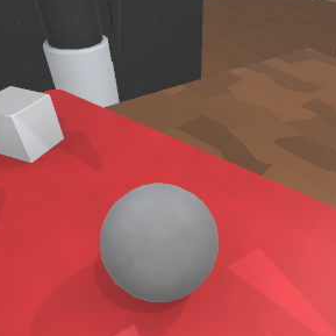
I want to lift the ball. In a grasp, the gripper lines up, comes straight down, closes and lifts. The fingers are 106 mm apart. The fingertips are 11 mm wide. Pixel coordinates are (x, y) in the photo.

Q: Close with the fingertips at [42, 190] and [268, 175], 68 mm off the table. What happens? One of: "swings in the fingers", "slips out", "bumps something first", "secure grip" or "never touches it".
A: never touches it
